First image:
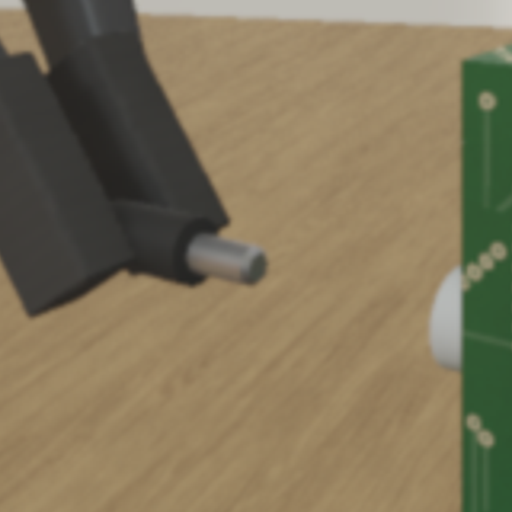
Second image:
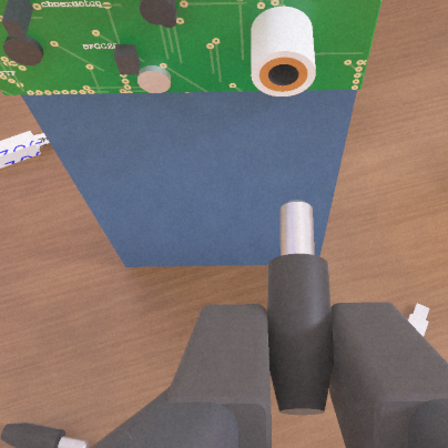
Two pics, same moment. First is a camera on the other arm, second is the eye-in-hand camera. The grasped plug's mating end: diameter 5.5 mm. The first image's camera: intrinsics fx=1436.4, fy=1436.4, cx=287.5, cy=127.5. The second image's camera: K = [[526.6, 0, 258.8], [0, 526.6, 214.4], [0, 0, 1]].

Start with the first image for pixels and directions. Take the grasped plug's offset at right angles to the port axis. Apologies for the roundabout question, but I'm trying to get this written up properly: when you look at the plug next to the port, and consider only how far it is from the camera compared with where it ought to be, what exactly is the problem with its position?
It's too close to the camera
